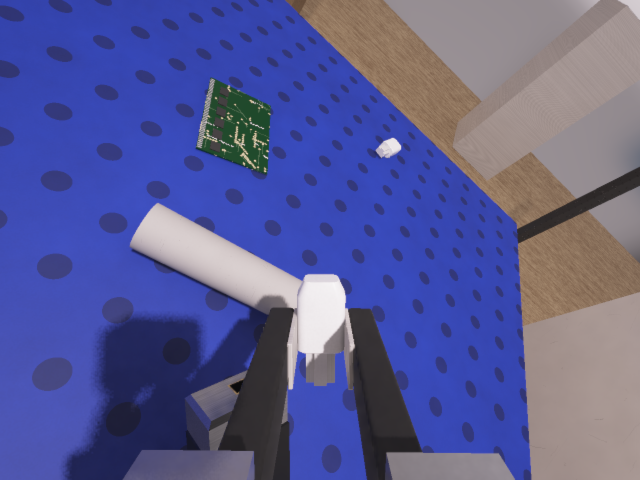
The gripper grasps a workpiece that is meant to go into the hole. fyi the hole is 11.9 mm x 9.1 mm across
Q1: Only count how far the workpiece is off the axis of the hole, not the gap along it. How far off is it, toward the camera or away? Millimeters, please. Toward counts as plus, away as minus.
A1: +10.0 mm
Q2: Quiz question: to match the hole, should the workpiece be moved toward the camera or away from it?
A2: Away from it
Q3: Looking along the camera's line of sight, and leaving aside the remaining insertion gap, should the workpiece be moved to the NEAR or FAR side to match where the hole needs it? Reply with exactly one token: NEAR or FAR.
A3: FAR
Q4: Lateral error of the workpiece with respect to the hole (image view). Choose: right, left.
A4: Right
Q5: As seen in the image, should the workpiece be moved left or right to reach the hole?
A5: Left
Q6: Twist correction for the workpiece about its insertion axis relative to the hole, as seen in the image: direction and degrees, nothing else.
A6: counterclockwise 42°
